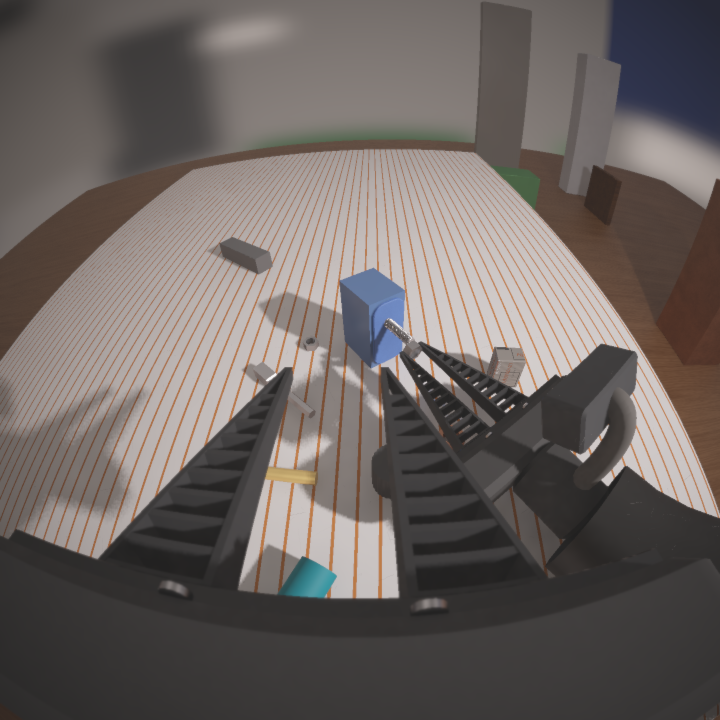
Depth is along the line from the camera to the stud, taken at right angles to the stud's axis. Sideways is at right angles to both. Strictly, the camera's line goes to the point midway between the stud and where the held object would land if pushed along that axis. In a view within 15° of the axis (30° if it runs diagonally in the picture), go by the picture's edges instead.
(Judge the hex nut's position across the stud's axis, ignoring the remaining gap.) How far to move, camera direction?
3.1 mm away from the camera.
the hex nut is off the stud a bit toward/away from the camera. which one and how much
toward, 3.1 mm
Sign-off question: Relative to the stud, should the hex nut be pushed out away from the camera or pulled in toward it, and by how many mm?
Out away from the camera, 3.1 mm
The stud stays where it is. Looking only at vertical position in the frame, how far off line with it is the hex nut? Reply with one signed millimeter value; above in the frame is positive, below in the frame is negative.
-3.7 mm
